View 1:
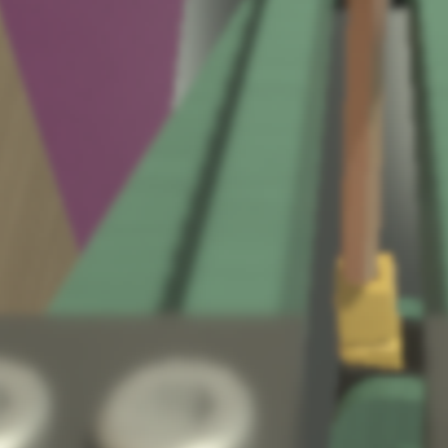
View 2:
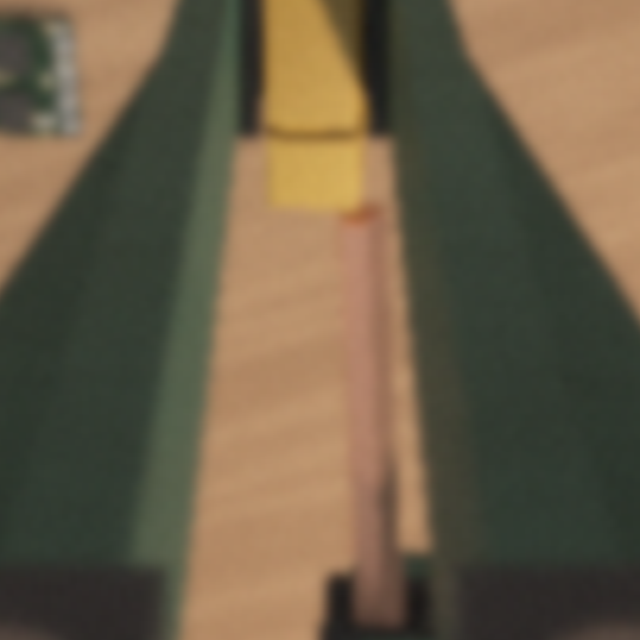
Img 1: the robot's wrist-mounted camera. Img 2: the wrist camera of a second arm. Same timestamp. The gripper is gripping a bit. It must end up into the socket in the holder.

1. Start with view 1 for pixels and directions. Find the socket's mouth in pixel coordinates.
(363,274)
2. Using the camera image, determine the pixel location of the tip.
(358,274)
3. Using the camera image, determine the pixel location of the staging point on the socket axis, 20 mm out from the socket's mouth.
(350,128)
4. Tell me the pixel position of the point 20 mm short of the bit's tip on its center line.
(363,127)
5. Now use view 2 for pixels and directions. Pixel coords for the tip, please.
(362,212)
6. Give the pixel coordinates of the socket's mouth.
(315,185)
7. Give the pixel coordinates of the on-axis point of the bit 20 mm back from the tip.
(371,417)
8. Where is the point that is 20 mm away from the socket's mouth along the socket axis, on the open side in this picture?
(317,376)
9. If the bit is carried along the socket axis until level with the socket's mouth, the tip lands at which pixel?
(362,185)
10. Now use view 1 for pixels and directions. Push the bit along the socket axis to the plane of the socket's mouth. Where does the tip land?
(360,294)
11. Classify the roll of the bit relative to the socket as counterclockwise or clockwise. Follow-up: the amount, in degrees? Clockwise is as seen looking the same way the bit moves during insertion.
Unclear from this view: somewhere between 3° counterclockwise and 31° counterclockwise. I'd look again from closer, or from another side.
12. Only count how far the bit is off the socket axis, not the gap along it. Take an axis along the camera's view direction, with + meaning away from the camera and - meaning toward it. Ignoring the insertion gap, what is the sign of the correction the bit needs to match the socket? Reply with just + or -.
+
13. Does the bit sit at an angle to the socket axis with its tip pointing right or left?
left
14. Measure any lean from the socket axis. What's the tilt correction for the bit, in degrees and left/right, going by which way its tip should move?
6° right
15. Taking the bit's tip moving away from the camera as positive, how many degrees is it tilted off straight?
3°
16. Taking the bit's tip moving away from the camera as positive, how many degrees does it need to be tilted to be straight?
-3°
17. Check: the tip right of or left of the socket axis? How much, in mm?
0.6 mm left
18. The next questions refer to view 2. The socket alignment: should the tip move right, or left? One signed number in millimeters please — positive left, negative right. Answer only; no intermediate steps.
4.1
